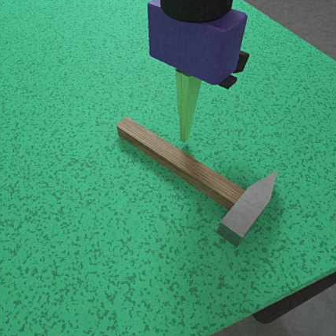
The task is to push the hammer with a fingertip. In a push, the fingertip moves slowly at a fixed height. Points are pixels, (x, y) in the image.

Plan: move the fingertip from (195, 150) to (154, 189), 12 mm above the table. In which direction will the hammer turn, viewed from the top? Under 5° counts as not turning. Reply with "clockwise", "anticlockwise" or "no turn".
anticlockwise
